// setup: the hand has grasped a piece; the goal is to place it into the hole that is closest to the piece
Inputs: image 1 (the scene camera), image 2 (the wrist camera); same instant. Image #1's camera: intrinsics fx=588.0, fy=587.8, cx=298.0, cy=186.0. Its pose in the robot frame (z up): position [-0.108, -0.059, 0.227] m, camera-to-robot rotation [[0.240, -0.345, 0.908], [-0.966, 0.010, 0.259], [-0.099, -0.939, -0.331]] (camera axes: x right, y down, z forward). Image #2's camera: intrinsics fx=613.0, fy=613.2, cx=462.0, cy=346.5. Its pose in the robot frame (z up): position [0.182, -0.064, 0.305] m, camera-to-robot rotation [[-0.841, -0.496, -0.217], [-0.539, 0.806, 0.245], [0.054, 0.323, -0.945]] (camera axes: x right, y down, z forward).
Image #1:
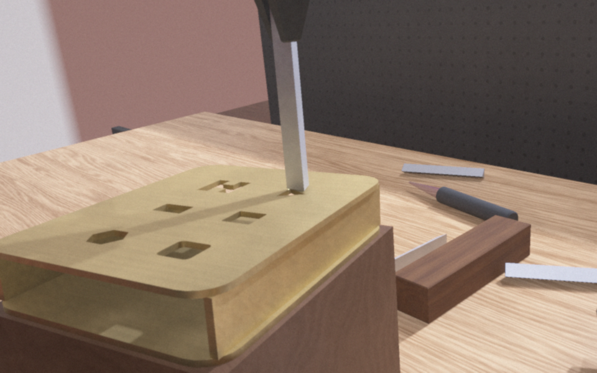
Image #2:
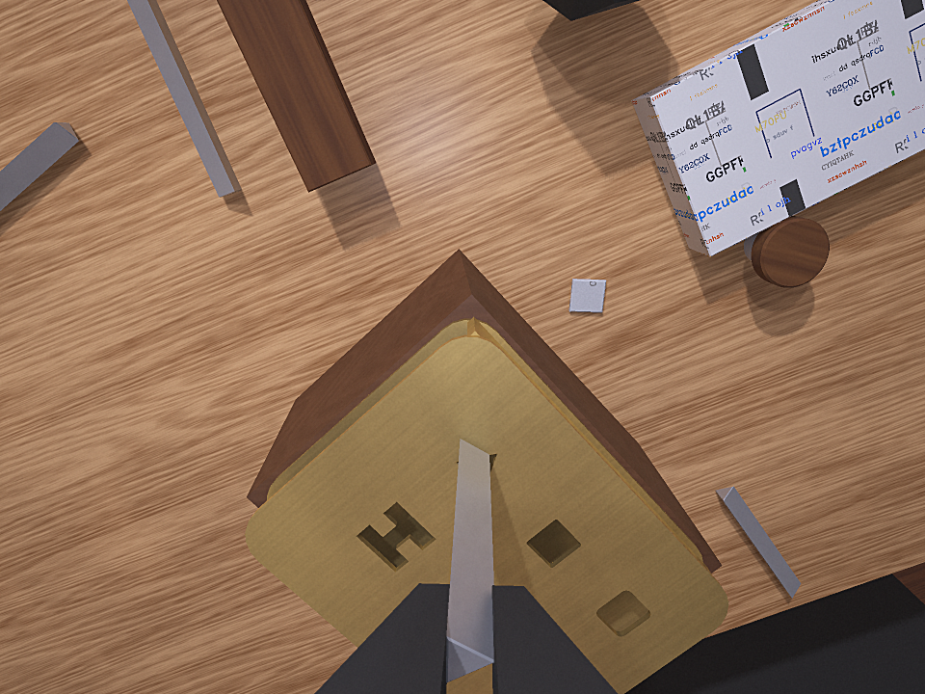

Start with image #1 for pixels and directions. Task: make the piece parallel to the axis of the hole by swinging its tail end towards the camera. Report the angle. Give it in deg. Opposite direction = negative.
1
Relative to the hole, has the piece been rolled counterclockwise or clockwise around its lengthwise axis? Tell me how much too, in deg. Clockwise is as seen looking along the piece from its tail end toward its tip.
43 deg clockwise
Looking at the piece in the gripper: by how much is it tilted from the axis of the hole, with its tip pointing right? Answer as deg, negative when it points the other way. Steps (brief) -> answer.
Tip at (300, 188)
50 mm back along its center line: (289, 72)
If it were straight, that would be at (293, 72)
The difference has a component of 3.4 px left
At about 2.41 px/mm, that's 3.4 / 2.41 = 1.4 mm
Its tail end leans asin(1.4 / 50) = 2° that way, so its tip points right
=> 2
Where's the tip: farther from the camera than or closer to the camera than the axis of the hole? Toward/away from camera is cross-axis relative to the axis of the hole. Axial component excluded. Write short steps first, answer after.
Image #1: tip at (300, 188), hole at (290, 192)
Image #2: tip at (469, 453), hole at (479, 468)
Let g be the gap along the axis, d the offset away from image #1's camera, and s the offset to the right in image #1
s ≈ 4.1 mm
In image #1 it looks 1.5 mm out along the axis: 0.96 g + 0.27 d = 1.5
In image #2 it looks -2.6 mm across the axis (right is positive): -0.94 d + 0.35 s = -2.6
Solving: g = 0.4 mm, d = 4.3 mm
=> farther
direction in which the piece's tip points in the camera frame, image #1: [0.09, 0.96, 0.25]
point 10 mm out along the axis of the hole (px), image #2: (480, 484)
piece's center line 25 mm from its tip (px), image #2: (468, 496)
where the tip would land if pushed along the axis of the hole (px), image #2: (469, 453)
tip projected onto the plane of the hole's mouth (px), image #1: (300, 189)
